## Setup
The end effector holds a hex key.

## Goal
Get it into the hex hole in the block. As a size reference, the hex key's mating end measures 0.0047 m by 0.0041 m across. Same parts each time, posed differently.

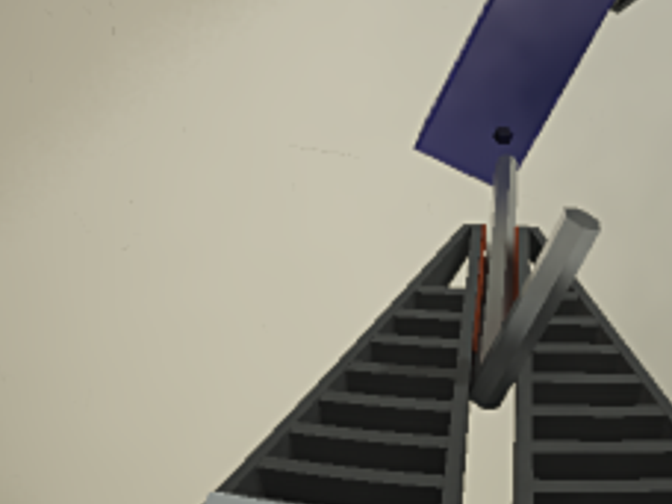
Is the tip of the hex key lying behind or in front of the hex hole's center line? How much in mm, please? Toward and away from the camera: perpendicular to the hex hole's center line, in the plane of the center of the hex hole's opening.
3 mm in front

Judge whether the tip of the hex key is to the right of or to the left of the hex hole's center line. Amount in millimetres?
1 mm right

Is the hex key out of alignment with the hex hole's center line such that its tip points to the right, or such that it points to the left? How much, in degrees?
0 deg
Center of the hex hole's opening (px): (503, 135)
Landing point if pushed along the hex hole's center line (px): (509, 125)

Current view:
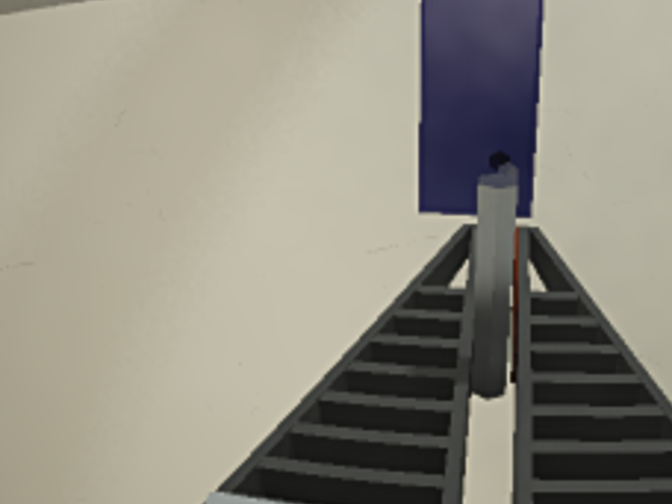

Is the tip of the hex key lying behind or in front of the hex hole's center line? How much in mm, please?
0 mm

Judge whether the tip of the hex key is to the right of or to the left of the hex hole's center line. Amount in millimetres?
2 mm right

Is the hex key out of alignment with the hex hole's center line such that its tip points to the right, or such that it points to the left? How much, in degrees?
1 deg right
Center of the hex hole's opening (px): (500, 161)
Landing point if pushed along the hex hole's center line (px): (508, 162)

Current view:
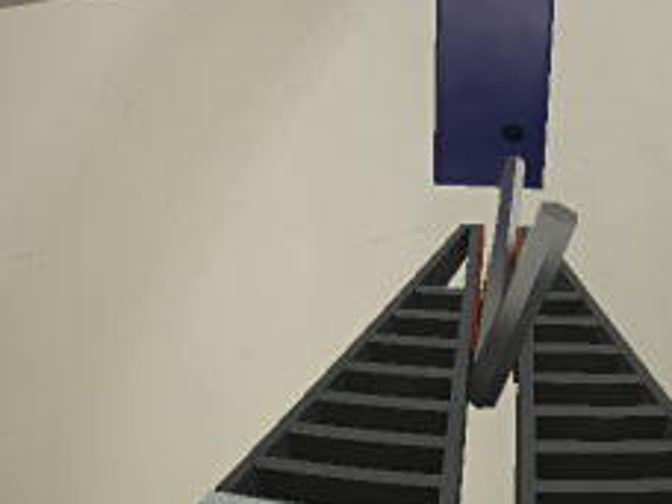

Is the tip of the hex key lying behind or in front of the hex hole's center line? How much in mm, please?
3 mm behind

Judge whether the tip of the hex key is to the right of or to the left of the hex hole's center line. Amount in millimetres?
0 mm

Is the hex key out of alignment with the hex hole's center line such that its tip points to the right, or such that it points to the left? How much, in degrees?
2 deg right
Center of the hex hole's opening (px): (512, 133)
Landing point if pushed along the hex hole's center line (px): (513, 144)

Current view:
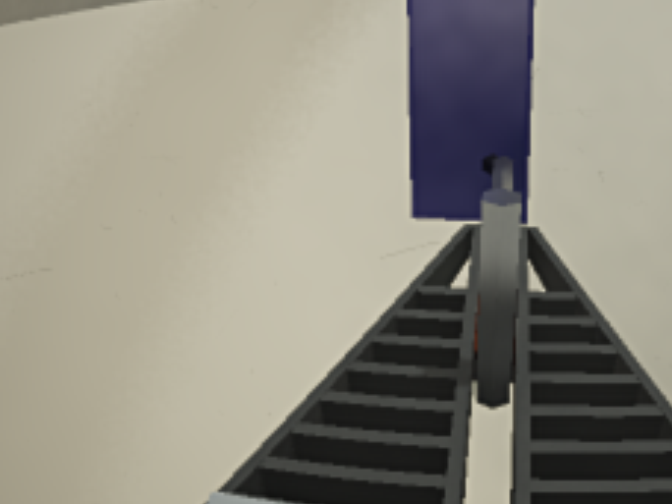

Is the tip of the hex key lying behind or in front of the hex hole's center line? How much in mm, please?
0 mm

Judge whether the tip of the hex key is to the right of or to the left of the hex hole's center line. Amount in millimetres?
2 mm right

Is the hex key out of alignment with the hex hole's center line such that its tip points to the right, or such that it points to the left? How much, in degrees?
2 deg left
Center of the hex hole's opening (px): (492, 165)
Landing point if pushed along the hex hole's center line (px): (503, 165)

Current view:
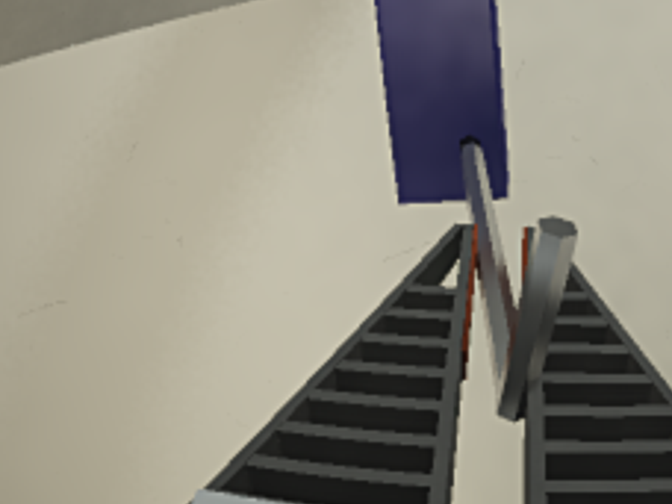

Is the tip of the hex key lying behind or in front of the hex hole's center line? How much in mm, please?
2 mm in front

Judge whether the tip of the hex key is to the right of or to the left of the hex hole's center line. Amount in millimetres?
0 mm

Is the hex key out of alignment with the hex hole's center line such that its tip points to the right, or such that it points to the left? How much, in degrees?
8 deg left
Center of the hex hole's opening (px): (469, 145)
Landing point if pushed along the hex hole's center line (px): (473, 137)

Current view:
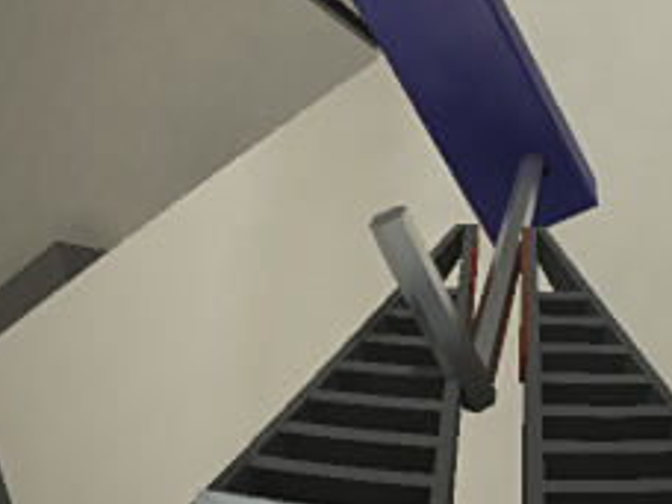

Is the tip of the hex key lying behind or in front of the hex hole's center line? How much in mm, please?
2 mm in front

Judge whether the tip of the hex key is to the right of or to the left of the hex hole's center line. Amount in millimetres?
1 mm left

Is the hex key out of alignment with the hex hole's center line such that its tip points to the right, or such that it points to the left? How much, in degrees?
4 deg right
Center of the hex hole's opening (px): (538, 169)
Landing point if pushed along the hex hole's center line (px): (533, 157)

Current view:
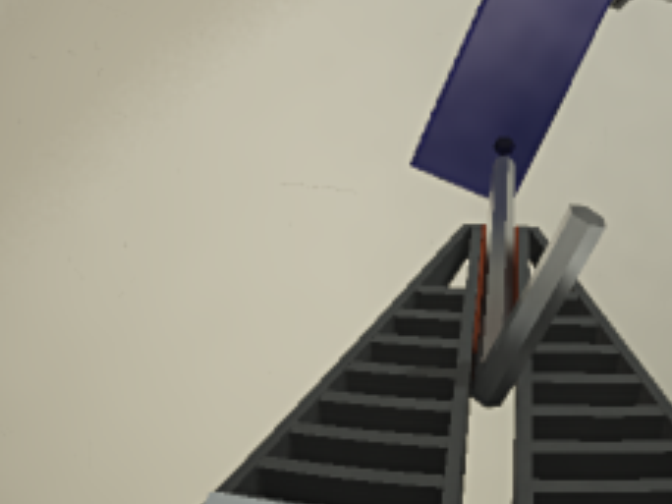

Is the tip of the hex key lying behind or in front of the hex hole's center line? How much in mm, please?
0 mm

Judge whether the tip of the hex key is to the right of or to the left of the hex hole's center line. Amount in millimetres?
0 mm

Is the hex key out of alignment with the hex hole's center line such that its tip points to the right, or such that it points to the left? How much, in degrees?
0 deg
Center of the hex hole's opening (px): (504, 146)
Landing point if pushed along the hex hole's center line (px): (504, 146)

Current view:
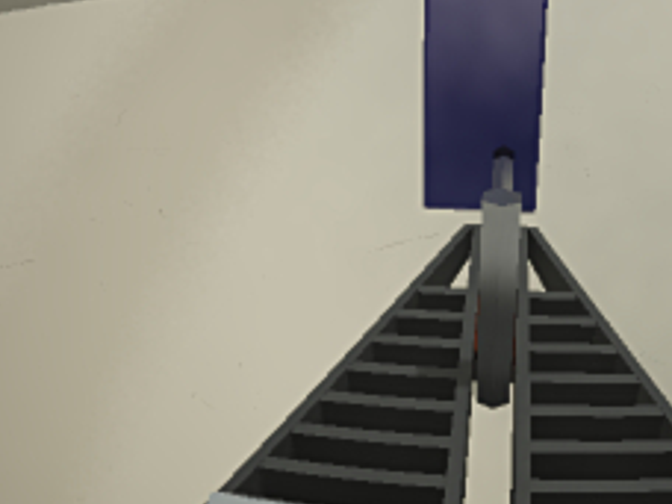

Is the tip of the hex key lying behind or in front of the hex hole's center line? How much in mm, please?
0 mm

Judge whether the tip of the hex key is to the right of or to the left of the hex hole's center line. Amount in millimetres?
0 mm

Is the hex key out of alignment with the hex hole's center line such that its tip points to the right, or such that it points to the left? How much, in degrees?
0 deg
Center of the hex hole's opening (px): (503, 156)
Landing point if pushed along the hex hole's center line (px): (503, 156)
